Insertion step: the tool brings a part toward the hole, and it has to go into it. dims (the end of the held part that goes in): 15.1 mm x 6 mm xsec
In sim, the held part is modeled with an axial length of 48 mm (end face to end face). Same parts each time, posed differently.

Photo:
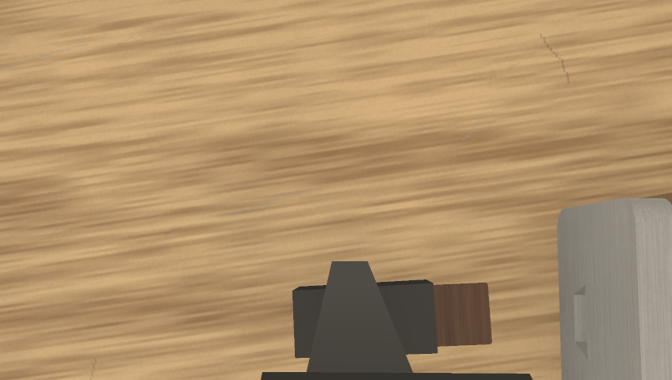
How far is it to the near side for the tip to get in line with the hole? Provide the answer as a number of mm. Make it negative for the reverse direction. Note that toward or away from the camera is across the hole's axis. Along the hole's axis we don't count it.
2.6

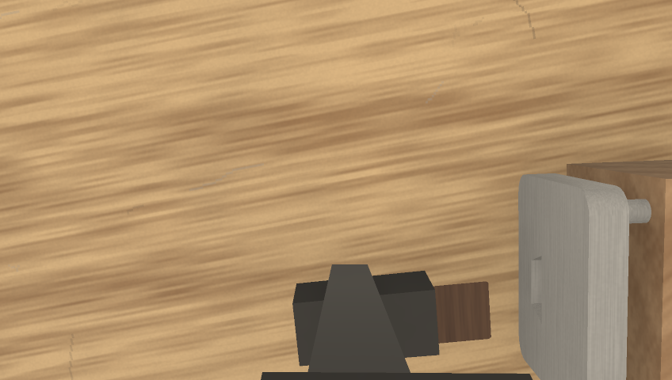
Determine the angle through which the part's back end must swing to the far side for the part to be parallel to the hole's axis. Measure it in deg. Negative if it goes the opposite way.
-1
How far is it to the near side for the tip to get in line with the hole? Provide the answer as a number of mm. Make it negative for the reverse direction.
-0.6

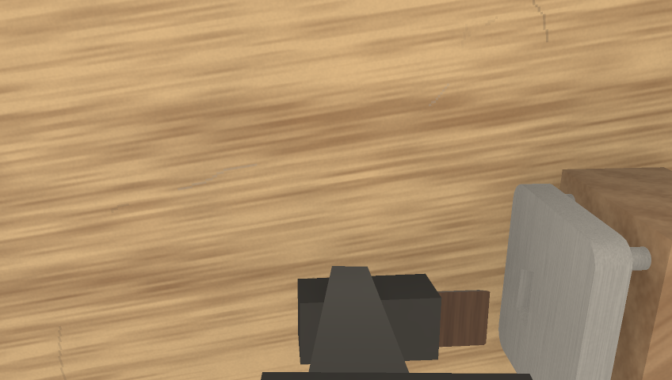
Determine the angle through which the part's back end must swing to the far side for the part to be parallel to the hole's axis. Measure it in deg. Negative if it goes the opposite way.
1
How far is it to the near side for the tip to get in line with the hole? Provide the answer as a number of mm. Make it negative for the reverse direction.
-2.2

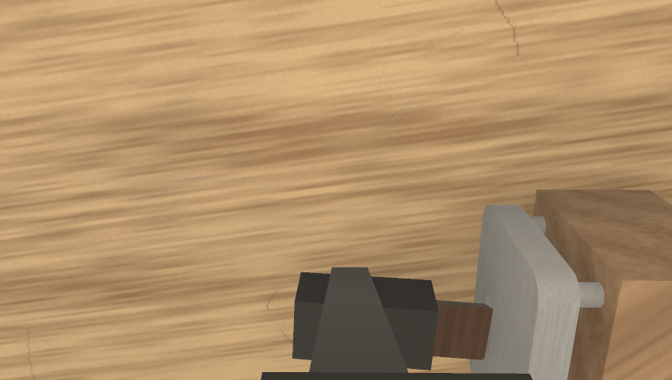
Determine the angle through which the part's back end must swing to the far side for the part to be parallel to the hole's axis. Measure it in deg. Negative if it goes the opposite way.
0
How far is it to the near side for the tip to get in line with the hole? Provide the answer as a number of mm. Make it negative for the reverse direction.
-0.4

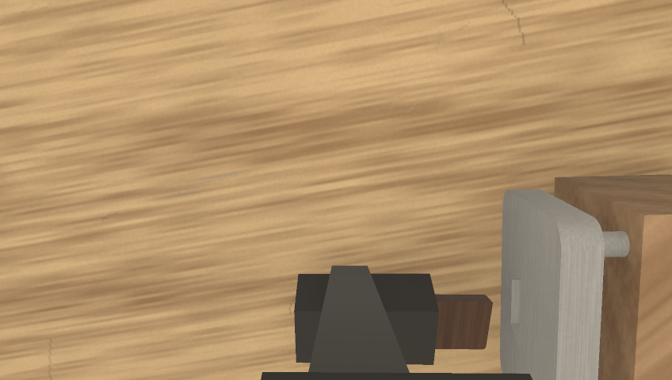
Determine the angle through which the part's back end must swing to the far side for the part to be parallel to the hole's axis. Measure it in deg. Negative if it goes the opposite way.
3
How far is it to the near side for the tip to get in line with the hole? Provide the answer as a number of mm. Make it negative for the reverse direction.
4.4

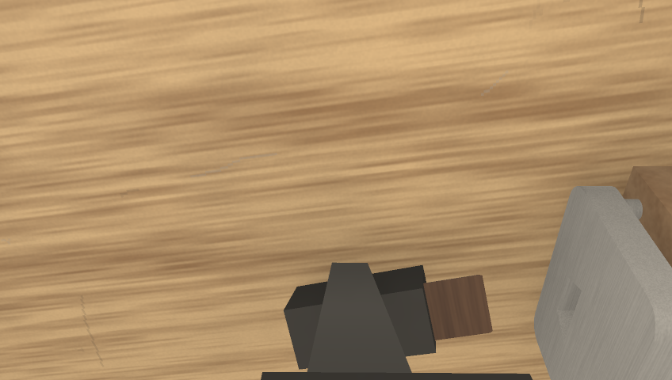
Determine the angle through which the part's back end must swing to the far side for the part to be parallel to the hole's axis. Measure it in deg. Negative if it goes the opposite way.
-13
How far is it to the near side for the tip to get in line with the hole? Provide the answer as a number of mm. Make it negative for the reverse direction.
-1.1

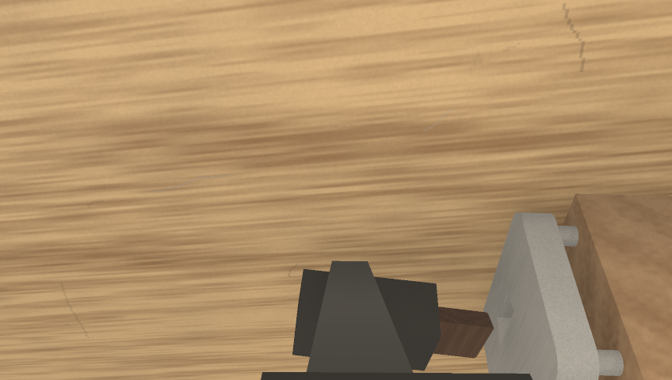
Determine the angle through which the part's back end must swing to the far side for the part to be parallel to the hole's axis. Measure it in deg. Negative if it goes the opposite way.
6
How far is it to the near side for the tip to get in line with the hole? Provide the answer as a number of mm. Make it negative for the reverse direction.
-1.1

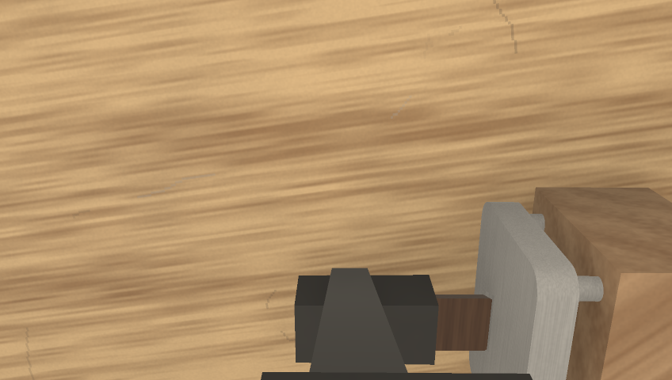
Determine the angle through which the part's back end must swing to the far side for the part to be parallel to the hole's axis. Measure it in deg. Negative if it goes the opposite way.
0
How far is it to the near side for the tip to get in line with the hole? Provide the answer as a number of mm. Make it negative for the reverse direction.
0.0
